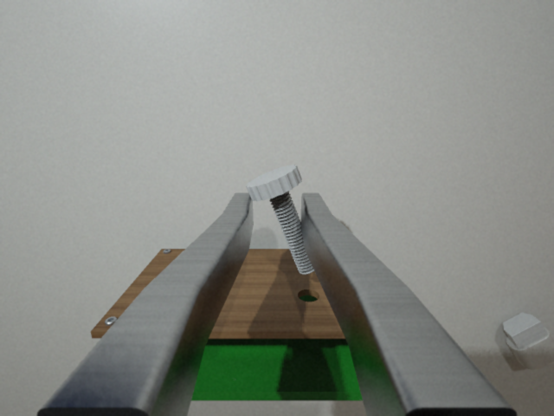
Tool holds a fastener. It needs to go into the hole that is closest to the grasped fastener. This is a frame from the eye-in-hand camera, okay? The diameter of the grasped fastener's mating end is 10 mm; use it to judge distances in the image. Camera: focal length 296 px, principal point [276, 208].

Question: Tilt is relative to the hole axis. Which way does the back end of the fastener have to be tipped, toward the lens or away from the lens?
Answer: Away from the lens
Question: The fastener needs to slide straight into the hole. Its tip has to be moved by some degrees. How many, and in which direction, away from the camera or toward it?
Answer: 3 degrees, toward the camera.
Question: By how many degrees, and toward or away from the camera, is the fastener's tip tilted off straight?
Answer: 3 degrees, away from the camera.
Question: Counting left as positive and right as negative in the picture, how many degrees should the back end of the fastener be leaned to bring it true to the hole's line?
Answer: -21°
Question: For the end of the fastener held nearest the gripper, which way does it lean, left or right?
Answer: left
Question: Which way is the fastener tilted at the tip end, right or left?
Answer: Right
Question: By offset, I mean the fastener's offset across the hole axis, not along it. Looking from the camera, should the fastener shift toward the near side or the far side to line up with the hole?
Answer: Near side
